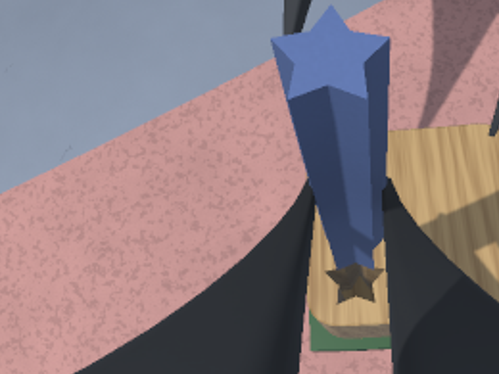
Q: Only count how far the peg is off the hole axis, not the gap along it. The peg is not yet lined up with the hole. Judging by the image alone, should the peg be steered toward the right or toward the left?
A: Toward the left

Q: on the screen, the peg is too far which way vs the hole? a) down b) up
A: b

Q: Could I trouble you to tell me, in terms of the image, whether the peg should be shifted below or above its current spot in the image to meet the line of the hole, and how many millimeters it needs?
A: Below, 2.3 mm
